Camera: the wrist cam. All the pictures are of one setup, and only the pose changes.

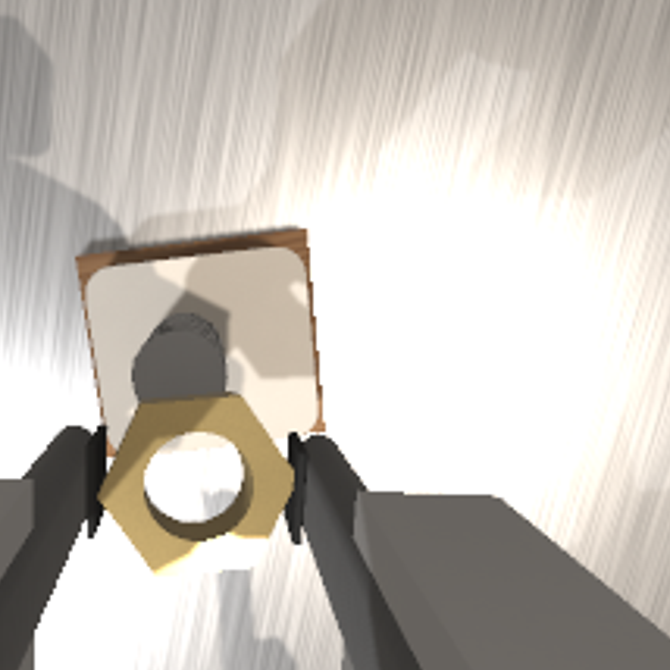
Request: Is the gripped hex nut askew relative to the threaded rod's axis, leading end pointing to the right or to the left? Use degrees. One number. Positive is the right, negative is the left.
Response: -4.4

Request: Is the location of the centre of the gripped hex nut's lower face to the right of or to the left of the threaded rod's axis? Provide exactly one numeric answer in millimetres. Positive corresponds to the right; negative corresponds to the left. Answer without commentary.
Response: 3

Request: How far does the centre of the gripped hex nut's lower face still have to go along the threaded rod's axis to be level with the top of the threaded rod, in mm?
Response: Unclear when looking along the axis: about 0 to 5 mm. A side view would settle it.

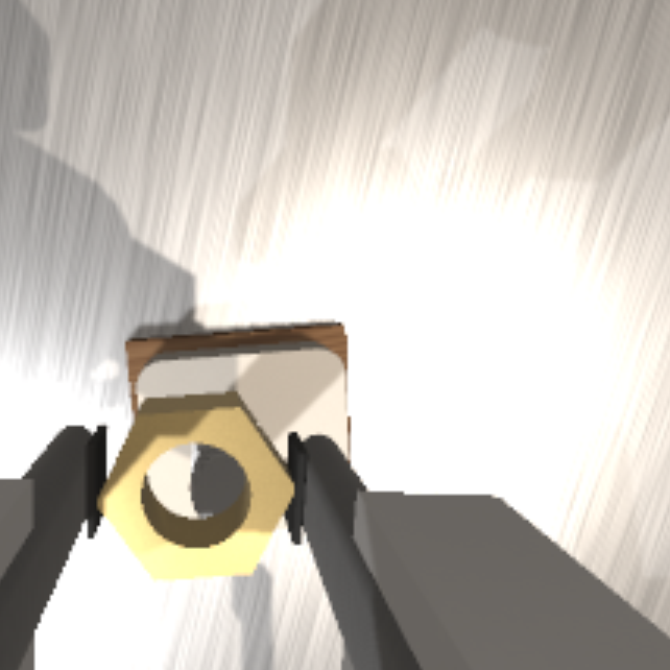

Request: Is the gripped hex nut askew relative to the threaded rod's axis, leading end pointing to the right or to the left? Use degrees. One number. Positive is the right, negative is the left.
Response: 0.0

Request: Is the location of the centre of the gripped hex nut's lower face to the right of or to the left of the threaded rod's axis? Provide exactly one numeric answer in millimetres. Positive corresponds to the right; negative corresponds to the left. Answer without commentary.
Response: -8
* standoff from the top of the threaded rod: 8 mm

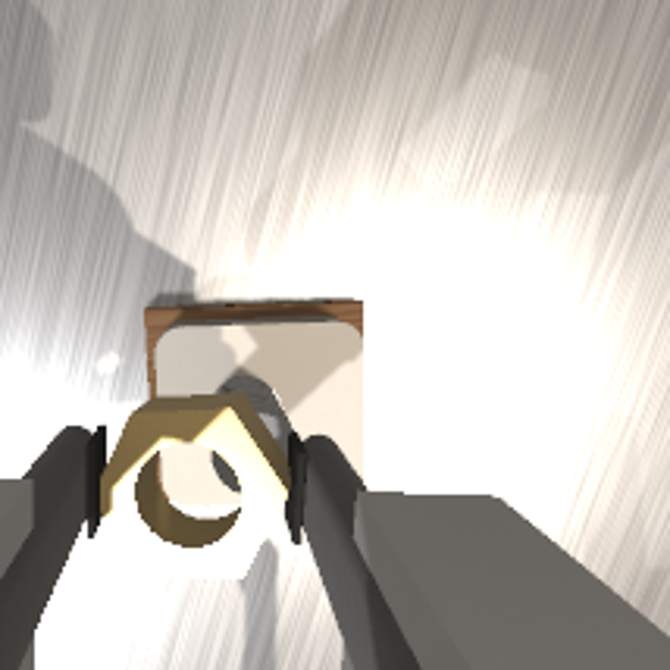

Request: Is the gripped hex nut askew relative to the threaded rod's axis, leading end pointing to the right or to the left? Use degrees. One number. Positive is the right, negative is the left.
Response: 10.6

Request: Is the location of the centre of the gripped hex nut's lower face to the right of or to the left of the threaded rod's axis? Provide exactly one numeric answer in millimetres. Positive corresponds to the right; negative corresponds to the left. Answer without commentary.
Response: -11

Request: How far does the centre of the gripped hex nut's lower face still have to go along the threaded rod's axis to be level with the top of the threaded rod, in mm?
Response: Unclear when looking along the axis: about 0 to 12 mm. A side view would settle it.

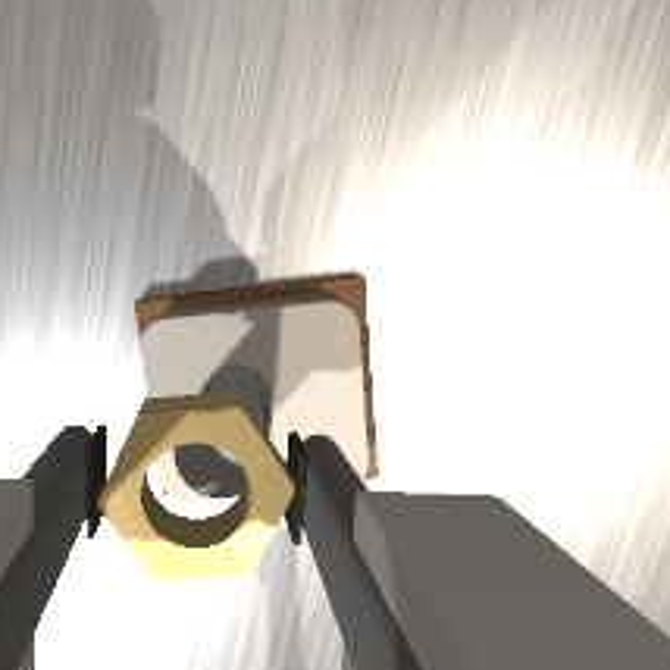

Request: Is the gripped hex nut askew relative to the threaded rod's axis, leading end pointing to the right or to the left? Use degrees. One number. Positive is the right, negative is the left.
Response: -5.2

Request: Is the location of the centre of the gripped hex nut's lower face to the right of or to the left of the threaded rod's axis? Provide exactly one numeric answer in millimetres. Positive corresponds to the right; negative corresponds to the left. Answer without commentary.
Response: -3
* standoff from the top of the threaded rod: 2 mm

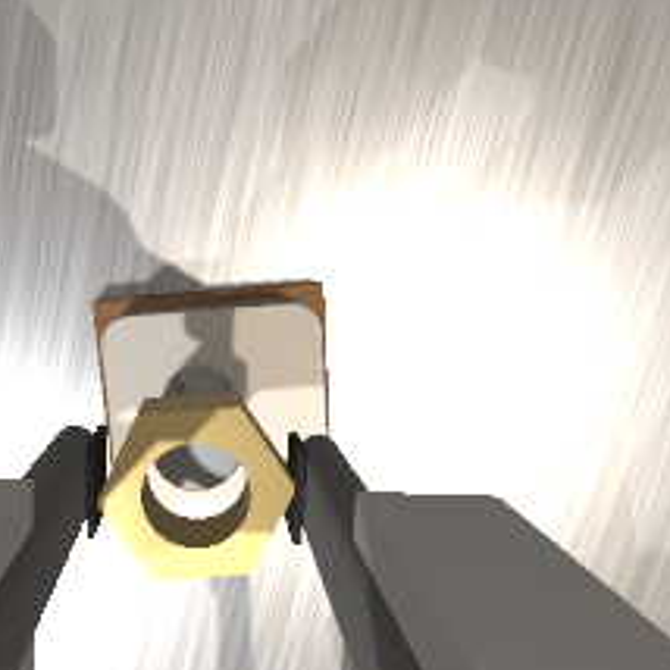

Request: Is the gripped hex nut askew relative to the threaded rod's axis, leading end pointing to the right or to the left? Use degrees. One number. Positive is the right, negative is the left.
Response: 0.0

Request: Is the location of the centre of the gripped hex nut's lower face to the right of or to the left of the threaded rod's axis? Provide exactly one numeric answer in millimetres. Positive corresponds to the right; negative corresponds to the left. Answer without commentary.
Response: 0

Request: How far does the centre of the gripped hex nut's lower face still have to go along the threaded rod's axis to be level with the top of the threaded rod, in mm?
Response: Unclear when looking along the axis: about 0 to 3 mm. A side view would settle it.

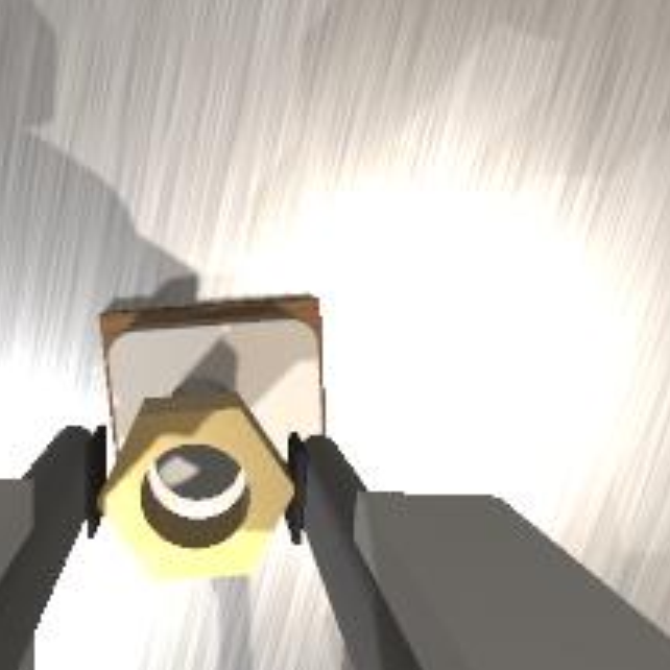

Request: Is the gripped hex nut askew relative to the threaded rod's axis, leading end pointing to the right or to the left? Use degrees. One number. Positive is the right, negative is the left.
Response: 0.7

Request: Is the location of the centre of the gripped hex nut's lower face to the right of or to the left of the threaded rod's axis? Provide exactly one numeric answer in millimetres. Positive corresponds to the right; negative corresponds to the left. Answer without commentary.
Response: 0

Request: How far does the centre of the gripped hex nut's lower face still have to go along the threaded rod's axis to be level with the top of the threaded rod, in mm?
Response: Unclear from this far: about 0 to 12 mm. A closer look would help.

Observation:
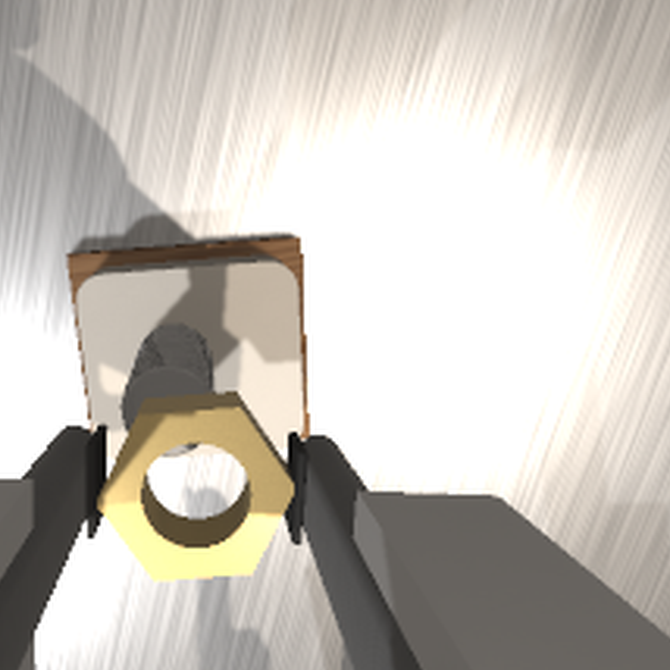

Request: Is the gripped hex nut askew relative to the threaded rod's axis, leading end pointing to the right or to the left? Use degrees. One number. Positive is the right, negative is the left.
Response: 0.9

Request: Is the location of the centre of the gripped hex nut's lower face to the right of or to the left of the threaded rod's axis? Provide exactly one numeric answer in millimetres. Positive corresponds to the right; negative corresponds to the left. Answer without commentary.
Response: 6
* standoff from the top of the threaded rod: 4 mm
